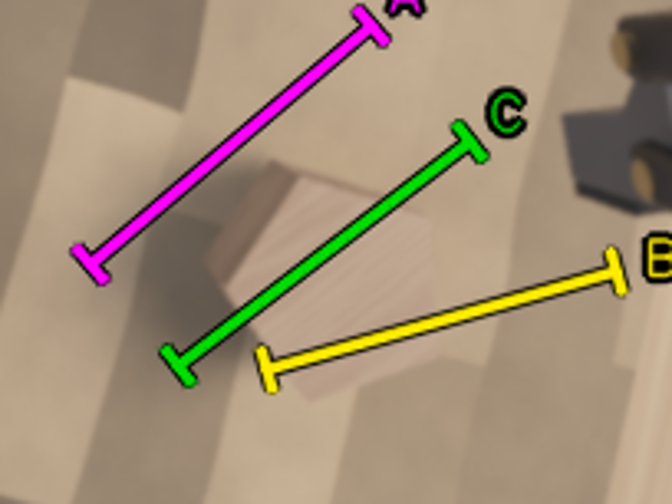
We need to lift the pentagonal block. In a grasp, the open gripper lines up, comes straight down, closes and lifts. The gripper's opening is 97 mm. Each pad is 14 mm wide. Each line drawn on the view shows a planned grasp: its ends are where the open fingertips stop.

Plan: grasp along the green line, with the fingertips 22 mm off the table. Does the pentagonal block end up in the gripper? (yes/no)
yes
